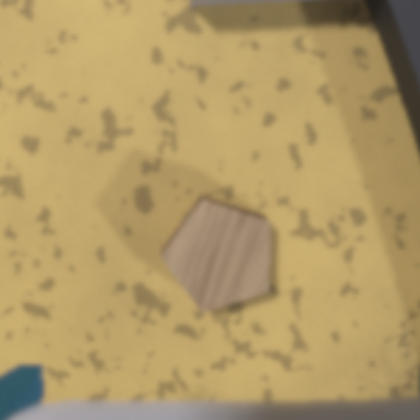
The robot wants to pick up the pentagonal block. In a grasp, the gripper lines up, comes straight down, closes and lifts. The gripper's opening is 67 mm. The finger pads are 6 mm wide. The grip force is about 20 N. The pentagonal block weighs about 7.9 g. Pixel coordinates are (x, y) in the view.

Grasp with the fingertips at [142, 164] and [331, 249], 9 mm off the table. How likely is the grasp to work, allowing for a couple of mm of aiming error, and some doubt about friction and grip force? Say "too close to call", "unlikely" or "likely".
too close to call
